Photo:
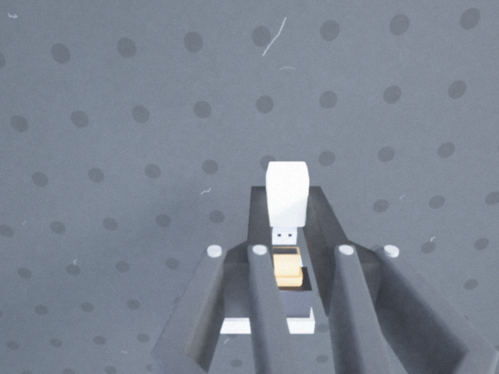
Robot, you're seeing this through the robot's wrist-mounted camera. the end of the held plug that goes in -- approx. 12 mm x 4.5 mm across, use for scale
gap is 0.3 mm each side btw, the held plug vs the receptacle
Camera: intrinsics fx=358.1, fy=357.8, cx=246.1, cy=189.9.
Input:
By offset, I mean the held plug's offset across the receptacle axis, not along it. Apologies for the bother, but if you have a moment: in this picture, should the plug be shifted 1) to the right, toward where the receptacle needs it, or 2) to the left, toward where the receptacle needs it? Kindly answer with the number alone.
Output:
1
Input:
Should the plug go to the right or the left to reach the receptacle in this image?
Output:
The right
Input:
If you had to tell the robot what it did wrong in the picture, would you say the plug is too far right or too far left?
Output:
I'd say it's too far left.
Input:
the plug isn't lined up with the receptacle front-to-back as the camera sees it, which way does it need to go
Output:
back, away from the camera
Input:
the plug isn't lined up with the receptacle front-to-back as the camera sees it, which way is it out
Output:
forward, toward the camera
